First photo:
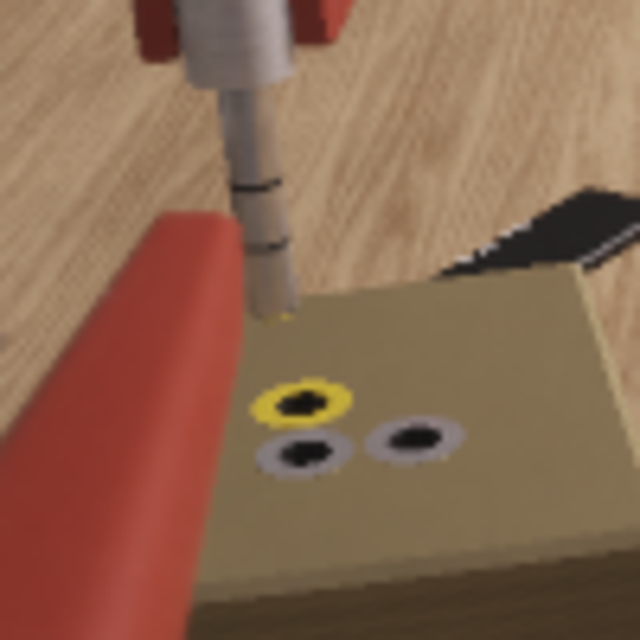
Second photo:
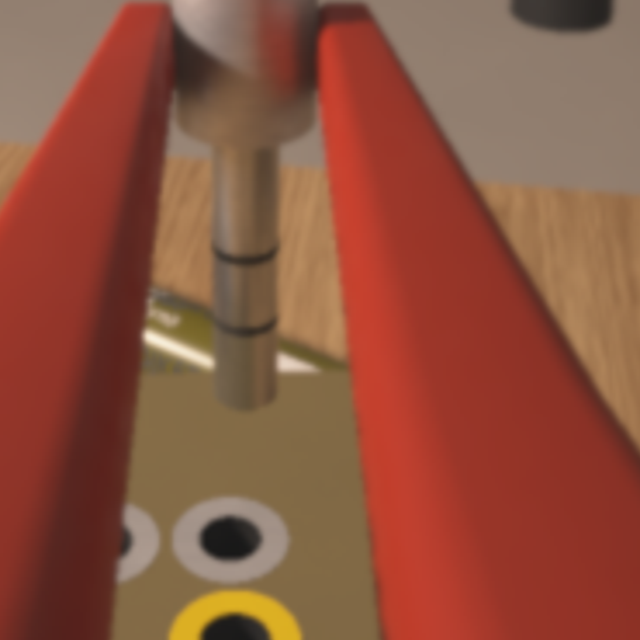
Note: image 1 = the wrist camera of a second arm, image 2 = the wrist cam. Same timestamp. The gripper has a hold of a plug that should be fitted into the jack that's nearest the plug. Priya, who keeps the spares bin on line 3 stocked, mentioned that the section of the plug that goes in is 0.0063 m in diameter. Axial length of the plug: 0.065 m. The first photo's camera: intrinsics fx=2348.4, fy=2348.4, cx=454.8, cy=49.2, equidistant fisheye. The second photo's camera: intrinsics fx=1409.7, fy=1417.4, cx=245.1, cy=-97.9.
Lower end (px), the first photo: [273, 313]
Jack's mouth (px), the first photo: [304, 453]
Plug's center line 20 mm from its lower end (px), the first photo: [252, 154]
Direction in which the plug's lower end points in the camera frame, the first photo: [0.09, 0.94, 0.31]
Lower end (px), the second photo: [245, 397]
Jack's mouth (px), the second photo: [230, 538]
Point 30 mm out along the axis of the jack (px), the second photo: [232, 280]
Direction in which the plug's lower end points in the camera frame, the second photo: [0.00, 0.95, 0.30]
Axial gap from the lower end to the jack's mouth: 18 mm
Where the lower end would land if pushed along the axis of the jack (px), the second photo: [244, 549]
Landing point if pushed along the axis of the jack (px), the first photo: [293, 448]
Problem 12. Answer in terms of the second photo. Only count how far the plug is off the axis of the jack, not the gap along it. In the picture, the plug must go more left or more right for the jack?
More left
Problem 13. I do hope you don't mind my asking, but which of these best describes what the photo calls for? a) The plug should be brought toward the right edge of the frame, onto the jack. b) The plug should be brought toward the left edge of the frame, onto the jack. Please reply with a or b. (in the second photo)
b
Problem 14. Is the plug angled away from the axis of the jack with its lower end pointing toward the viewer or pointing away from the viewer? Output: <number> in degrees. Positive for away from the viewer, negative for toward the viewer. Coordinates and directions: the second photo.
0
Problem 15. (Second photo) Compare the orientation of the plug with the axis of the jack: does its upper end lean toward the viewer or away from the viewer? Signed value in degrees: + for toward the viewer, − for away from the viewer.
0
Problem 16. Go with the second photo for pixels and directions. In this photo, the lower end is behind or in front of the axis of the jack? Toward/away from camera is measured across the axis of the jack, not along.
In front
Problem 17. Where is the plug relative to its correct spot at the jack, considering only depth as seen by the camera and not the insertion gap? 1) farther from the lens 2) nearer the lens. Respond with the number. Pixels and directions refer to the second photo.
2
